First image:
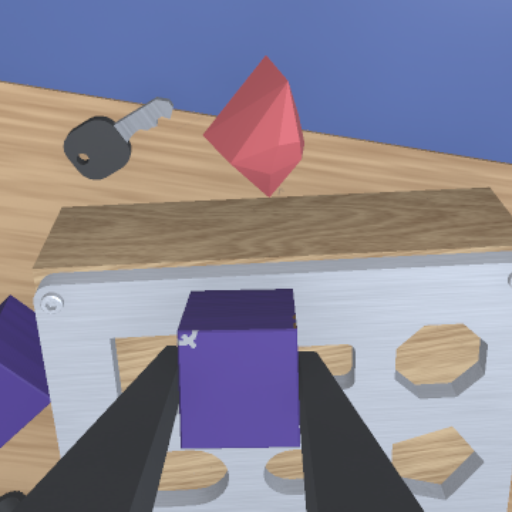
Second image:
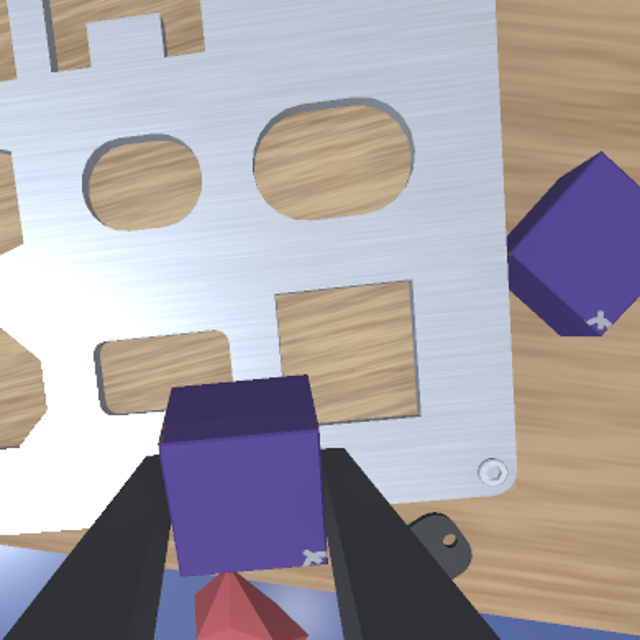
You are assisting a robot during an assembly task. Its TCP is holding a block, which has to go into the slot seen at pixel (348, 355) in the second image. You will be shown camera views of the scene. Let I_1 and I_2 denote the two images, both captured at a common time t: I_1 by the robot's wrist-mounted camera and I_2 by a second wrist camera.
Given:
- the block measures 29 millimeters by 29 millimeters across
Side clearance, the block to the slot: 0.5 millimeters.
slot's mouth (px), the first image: (165, 376)
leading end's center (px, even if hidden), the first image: (243, 339)
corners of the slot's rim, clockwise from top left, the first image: (109, 338), (212, 333), (217, 412), (120, 417)
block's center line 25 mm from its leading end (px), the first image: (239, 381)
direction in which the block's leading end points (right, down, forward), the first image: [0.02, -0.03, 1.00]
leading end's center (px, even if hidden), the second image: (246, 441)
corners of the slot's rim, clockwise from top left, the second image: (274, 293), (412, 279), (421, 416), (286, 428)
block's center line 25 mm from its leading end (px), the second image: (246, 496)
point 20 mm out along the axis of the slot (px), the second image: (354, 357)
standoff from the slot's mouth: 5.1 mm
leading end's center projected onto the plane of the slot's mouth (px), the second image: (248, 438)
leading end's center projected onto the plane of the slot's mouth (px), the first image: (243, 327)
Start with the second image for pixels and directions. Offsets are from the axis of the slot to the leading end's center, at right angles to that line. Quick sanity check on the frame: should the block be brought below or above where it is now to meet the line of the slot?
Above
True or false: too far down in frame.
True
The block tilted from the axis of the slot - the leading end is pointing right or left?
left
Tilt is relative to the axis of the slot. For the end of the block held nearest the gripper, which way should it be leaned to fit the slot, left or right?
left
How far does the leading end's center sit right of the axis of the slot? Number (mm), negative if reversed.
-22.3
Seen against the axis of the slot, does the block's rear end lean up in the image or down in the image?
down
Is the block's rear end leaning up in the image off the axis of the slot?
no
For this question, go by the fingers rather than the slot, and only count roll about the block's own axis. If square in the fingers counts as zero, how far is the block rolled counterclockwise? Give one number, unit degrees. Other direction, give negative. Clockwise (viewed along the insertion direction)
3
